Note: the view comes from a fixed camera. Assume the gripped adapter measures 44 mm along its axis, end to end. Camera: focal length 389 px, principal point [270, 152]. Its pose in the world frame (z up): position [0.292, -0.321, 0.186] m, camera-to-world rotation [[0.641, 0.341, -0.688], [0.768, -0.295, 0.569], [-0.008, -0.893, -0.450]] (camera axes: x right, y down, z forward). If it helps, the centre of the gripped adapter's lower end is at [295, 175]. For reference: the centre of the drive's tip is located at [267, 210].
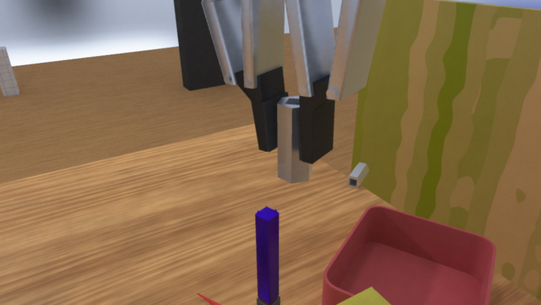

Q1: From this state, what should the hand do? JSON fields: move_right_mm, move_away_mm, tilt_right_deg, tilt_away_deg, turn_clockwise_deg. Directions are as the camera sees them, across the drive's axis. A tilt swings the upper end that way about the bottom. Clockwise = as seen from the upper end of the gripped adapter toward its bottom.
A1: {"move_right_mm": -15.2, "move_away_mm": -21.9, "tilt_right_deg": 0, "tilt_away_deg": -1, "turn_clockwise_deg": 24}
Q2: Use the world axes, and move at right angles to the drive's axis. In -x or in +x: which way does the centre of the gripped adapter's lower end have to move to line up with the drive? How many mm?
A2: +x, 6 mm
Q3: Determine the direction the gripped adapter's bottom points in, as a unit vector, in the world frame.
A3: [0.01, 0.00, -1.00]
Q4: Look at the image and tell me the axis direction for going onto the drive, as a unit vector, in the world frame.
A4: [0.00, 0.00, -1.00]
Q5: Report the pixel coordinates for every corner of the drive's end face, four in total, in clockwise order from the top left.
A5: [256, 211], [266, 204], [277, 209], [267, 216]
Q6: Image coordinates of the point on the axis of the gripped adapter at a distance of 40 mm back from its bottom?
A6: [296, 108]
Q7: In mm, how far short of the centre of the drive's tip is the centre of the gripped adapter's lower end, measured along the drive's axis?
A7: 9 mm
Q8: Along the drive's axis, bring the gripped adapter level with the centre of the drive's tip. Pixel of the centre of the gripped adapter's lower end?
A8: [294, 188]
